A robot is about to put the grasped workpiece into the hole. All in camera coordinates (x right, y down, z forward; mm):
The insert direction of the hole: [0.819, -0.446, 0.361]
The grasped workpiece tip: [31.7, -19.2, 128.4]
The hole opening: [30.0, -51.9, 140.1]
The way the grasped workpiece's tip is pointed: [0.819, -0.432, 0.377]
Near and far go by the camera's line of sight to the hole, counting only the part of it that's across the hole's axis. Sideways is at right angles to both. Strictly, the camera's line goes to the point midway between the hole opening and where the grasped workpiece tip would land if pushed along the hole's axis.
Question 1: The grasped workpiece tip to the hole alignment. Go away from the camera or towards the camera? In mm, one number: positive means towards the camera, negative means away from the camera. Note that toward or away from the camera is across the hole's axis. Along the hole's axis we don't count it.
-10

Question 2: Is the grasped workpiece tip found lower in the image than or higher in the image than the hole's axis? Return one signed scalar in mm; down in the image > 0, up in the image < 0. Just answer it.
28

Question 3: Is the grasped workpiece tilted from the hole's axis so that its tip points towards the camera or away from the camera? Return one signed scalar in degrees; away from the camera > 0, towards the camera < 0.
1

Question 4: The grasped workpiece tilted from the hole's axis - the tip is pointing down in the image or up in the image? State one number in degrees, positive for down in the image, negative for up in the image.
1
